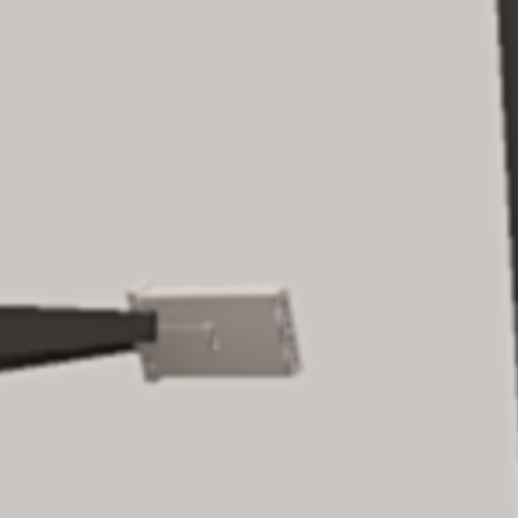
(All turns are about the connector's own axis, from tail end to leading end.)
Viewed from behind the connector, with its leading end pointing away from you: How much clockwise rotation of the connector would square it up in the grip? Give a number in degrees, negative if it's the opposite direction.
-21.3
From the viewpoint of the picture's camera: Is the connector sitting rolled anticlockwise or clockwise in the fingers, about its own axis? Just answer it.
Anticlockwise
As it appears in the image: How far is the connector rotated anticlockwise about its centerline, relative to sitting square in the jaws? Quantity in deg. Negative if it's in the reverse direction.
21.3
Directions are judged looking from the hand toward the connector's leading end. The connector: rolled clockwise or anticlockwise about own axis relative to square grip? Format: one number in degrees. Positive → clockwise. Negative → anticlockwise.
21.3
